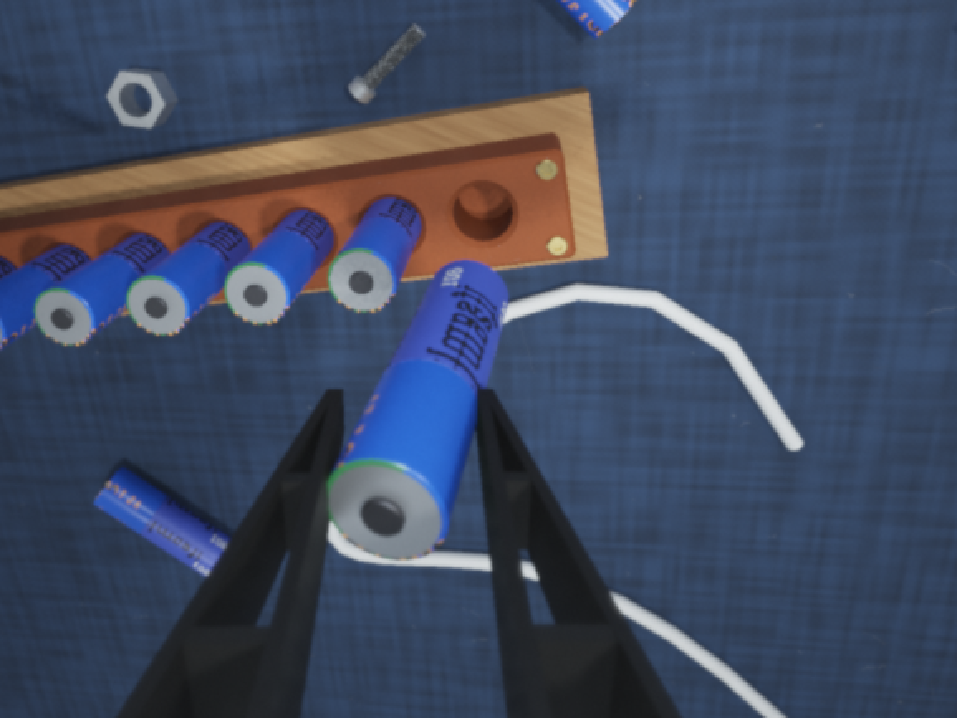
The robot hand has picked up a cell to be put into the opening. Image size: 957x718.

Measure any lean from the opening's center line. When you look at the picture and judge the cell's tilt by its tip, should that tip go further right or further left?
The tip should go further left.
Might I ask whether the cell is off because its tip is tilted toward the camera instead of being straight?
Yes
